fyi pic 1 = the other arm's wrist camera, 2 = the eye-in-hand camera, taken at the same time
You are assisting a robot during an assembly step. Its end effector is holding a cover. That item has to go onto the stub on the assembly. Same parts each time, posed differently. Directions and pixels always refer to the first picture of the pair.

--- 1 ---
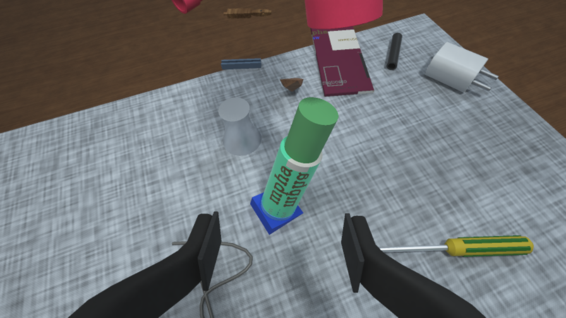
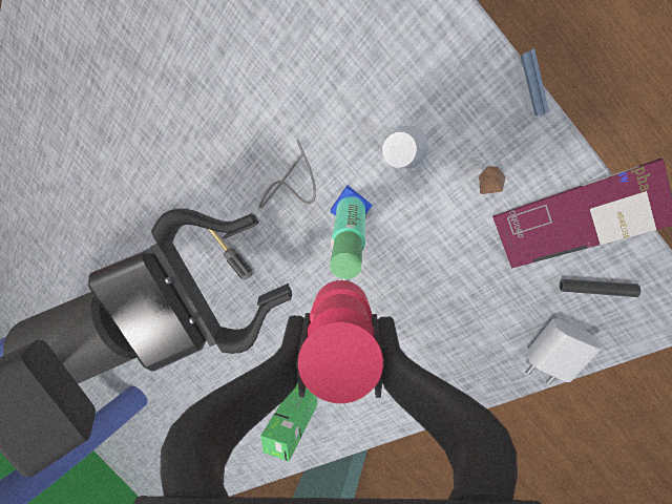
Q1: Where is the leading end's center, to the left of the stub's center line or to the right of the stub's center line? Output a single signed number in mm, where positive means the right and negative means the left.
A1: -5.4

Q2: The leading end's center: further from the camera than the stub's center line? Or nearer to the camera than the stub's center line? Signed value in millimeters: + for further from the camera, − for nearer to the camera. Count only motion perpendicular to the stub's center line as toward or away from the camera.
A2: 0.4
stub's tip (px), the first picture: x=318, y=110
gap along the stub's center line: 47.3 mm

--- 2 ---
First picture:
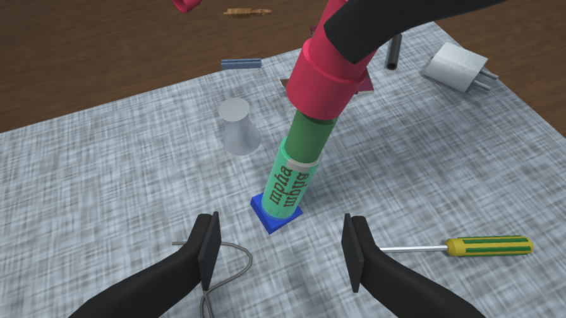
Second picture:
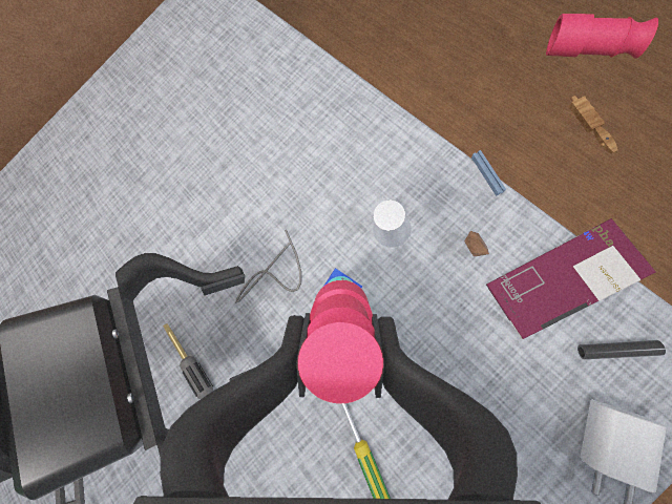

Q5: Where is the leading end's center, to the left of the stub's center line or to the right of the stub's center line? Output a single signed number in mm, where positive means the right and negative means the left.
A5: -4.5

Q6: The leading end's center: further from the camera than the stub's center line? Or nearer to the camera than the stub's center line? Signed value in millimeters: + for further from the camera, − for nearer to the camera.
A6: -5.3
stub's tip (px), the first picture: x=318, y=110
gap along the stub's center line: 10.5 mm

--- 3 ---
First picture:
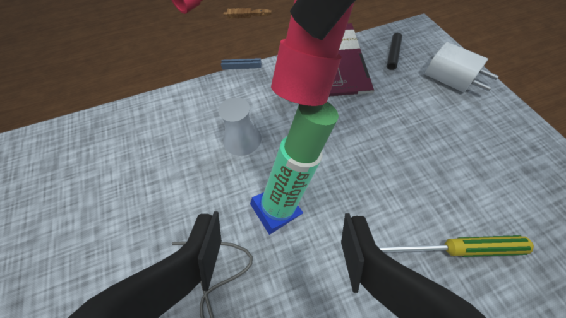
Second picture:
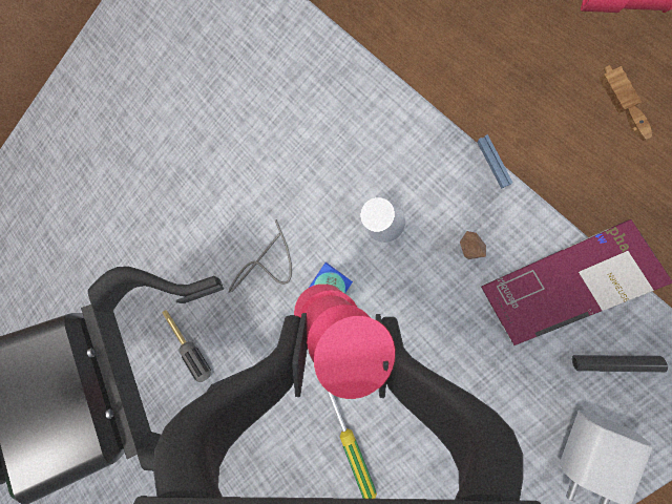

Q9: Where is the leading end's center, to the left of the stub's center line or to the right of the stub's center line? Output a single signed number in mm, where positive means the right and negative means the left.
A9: -13.1

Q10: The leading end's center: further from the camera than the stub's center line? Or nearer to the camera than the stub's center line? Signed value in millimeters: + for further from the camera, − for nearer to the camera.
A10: 1.5
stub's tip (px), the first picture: x=318, y=110
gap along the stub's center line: 4.9 mm

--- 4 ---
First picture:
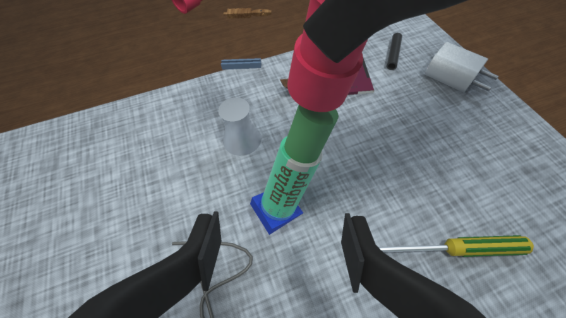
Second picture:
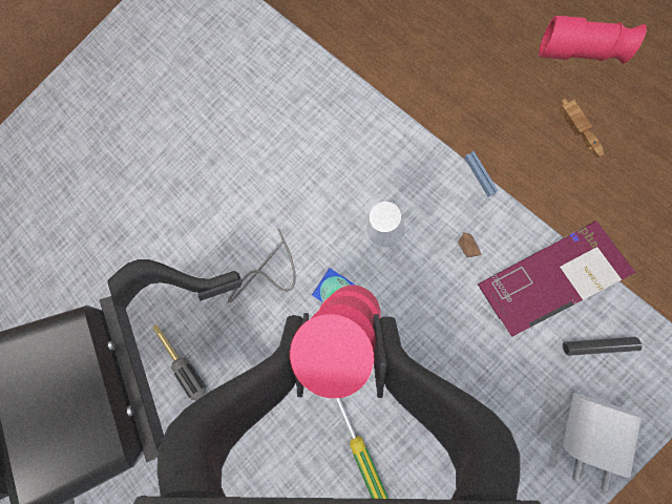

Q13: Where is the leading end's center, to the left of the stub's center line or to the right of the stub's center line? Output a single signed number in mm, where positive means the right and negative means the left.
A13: -5.2

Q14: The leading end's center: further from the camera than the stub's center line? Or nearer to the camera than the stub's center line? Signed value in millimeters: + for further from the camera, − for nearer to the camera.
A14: 0.2
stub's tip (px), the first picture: x=318, y=110
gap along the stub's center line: 12.4 mm

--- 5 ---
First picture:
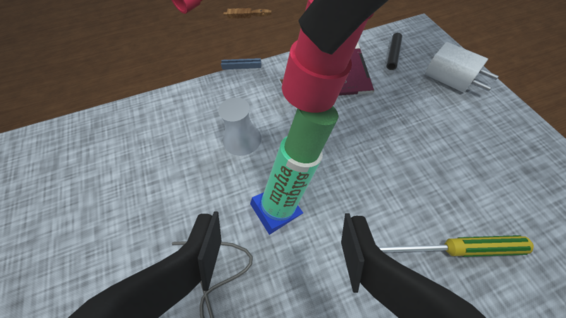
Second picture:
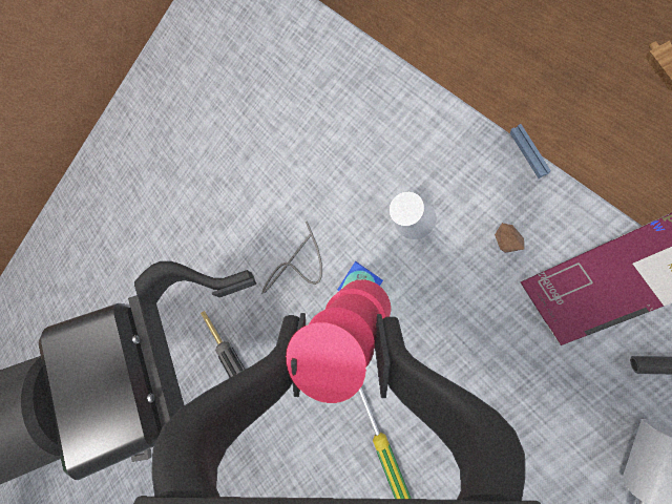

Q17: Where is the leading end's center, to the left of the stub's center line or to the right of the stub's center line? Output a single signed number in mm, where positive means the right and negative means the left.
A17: -8.6

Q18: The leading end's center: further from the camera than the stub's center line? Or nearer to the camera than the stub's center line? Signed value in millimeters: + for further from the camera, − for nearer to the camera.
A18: 7.5
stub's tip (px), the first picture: x=318, y=110
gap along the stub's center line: 3.9 mm
